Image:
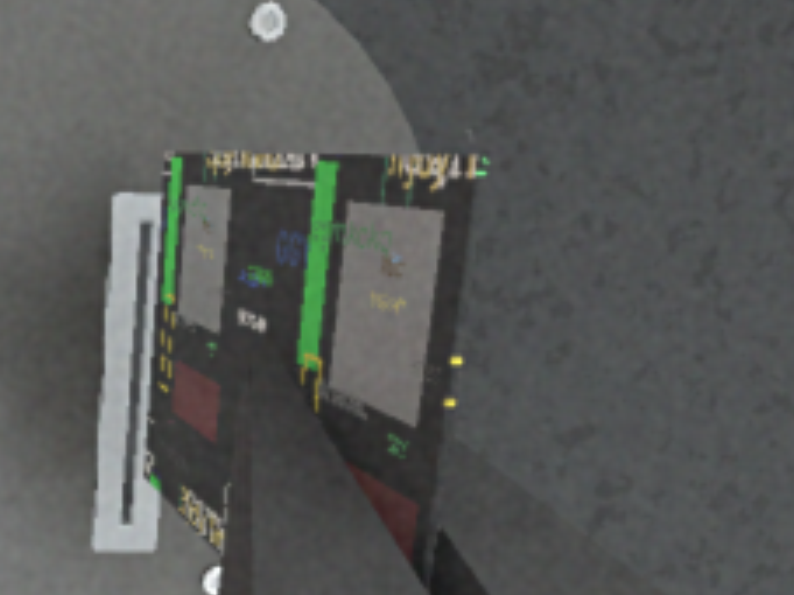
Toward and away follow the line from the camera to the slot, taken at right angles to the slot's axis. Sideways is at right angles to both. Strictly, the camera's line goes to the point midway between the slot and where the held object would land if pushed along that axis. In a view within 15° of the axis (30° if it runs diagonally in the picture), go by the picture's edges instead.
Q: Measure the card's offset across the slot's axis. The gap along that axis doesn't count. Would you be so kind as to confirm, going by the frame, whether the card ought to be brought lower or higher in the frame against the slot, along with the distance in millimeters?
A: Lower, 10.2 mm
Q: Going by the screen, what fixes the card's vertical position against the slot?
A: Bring it lower
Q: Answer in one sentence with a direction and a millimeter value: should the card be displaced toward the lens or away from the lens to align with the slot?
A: It should be displaced 6.4 mm away from the lens.
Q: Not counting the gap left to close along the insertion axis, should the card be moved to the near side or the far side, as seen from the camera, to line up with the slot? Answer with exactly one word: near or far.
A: far
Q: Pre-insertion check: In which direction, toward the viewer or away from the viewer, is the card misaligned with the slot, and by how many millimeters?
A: Toward the viewer, 6.4 mm
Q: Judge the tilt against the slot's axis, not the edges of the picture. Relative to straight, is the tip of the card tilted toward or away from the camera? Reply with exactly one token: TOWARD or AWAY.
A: TOWARD
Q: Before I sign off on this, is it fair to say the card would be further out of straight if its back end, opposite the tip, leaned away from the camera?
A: Yes
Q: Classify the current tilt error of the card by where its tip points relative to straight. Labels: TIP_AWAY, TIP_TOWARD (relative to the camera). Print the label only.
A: TIP_TOWARD
